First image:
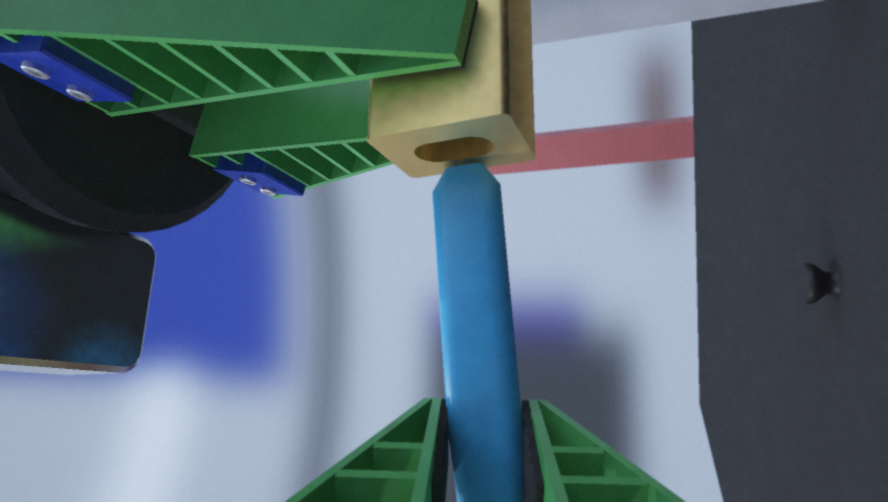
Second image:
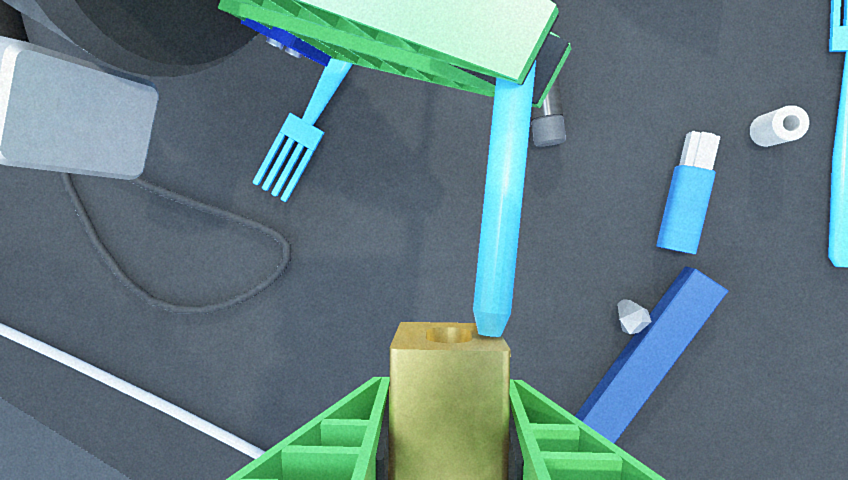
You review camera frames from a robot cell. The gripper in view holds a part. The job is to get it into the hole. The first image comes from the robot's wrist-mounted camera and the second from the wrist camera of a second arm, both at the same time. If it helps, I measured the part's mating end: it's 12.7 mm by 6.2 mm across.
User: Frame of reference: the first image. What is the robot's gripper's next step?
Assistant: Swing the part's tail end 5° left and 4° closer to the camera, pivoting on its leading end. Roll it 7° counterclockwise, as seen from its tail end. Shift the part 2.0 mm left and 6.8 mm closer to the camera. Then push it straight in.

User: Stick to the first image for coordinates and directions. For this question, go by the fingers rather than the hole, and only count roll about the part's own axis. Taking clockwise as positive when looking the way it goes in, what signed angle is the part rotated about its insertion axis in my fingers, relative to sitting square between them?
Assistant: -13°
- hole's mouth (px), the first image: (453, 150)
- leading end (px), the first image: (464, 168)
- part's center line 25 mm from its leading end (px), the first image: (475, 303)
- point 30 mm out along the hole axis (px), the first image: (451, 323)
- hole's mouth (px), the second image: (448, 334)
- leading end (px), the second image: (489, 333)
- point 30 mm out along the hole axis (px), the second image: (451, 160)
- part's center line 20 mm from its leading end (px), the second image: (501, 217)
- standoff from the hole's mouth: 0.5 mm
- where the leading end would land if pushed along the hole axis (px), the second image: (489, 336)
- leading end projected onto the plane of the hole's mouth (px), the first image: (464, 166)

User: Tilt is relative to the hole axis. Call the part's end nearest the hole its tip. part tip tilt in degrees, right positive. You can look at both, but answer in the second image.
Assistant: -5

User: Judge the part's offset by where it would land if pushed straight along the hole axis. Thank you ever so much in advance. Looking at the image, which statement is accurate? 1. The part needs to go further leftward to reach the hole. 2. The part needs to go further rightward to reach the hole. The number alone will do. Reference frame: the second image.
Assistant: 1
